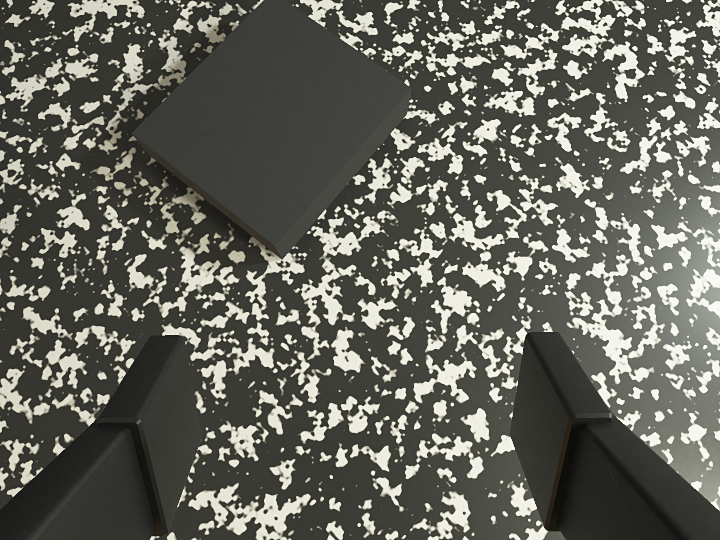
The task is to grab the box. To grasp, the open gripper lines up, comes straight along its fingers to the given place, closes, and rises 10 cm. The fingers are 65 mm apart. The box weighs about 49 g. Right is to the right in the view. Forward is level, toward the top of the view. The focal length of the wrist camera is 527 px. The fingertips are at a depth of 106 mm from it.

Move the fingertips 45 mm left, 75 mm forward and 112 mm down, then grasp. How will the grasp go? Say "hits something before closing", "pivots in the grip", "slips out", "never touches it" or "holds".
slips out

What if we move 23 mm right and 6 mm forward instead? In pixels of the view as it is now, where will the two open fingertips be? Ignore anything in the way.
(310, 358) and (626, 355)

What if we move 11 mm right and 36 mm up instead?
(199, 383) and (675, 379)

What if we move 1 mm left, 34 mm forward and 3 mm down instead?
(204, 234) and (495, 233)

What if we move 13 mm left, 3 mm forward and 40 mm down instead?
(192, 379) and (427, 377)
